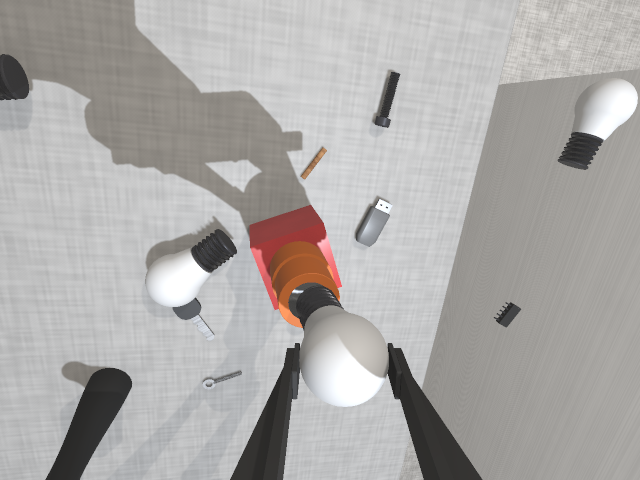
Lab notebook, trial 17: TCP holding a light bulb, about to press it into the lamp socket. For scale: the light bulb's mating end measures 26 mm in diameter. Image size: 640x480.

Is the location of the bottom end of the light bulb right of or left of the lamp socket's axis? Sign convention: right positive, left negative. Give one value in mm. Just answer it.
3.0

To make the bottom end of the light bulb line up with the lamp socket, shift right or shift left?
left

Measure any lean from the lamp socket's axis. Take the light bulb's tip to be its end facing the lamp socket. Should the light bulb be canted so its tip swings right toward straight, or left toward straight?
Right

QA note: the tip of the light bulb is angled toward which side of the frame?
Left

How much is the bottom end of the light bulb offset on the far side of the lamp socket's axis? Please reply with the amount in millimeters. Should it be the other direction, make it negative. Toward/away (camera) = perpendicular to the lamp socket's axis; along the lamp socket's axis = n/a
1.4

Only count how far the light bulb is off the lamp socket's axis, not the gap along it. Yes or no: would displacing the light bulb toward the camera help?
Yes

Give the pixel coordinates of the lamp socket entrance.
(309, 301)

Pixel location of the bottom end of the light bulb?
(315, 303)

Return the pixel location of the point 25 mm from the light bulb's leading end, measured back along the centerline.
(326, 325)

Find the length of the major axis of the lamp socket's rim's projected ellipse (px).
43

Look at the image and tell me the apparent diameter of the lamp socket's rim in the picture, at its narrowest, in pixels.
37

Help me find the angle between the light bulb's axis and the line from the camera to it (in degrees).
33

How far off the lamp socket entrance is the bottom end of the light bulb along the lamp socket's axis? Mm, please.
2.0 mm

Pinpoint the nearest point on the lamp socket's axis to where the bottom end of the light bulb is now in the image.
(310, 303)

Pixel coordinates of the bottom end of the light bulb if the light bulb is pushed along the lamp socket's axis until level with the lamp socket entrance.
(314, 301)
